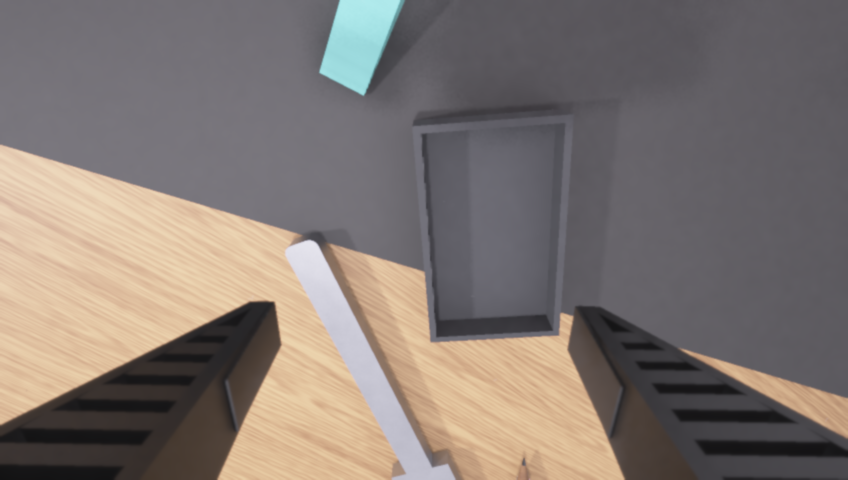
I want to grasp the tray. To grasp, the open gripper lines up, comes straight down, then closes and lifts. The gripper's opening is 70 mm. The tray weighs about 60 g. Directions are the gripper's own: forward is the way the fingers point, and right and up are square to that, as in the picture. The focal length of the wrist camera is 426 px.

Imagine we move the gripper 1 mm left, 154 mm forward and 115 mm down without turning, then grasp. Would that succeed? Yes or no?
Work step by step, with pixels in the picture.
Open fingertips: (371, 331) and (474, 332)
Their height above the table: 9 mm
Way in: a finger hits the tray at (476, 339).
Answer: No

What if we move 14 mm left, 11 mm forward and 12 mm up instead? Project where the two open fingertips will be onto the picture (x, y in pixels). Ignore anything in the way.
(232, 256) and (510, 260)

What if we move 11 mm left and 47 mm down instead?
(262, 459) and (508, 463)

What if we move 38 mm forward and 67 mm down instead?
(332, 411) and (514, 414)
